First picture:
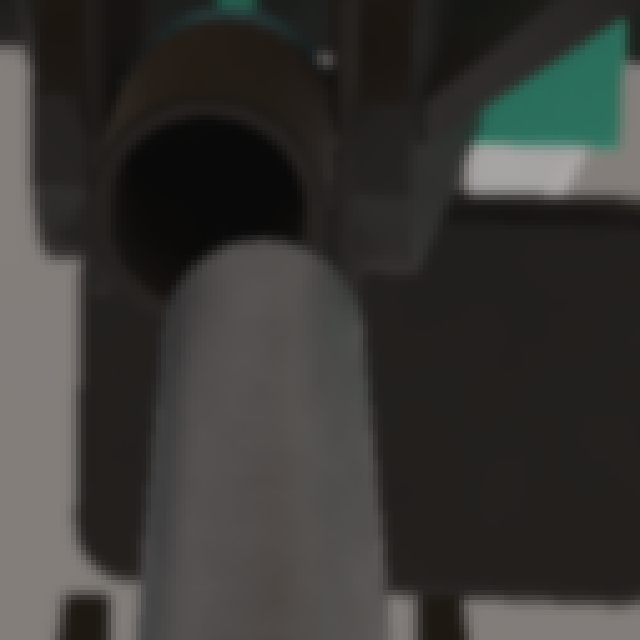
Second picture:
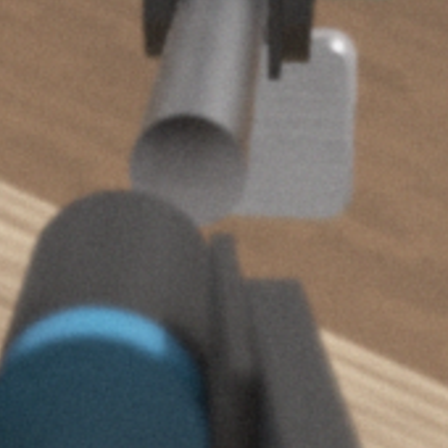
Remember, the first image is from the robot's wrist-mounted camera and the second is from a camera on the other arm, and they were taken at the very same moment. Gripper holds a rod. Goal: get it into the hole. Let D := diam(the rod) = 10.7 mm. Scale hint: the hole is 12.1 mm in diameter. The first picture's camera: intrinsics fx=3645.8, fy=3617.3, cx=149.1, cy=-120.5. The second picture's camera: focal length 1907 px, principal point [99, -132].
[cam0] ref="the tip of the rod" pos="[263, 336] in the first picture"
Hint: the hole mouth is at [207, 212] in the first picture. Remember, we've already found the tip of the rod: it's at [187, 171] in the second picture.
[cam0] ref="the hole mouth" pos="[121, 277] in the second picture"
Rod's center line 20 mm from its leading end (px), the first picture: [263, 452]
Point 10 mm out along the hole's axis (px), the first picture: [197, 255]
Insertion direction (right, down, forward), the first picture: [0.07, -0.16, 0.98]
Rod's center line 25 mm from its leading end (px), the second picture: [204, 92]
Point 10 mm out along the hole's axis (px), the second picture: [129, 232]
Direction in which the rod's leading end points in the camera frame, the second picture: [-0.12, 0.17, -0.98]
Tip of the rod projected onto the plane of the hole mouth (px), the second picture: [177, 270]
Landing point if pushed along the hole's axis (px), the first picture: [278, 225]
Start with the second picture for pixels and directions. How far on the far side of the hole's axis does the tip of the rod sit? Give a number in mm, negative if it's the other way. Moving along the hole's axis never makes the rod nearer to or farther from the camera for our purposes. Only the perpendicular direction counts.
-1
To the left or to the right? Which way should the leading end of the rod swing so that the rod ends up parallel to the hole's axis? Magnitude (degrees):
2.1° right
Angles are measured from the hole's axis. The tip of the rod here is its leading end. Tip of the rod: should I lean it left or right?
Right.
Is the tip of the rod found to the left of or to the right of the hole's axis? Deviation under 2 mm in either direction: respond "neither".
Right
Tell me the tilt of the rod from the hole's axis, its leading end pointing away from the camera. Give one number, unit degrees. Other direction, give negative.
+0.3
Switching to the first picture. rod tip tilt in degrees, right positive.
-2.2
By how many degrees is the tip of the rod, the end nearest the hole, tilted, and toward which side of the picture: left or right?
2.2° to the left
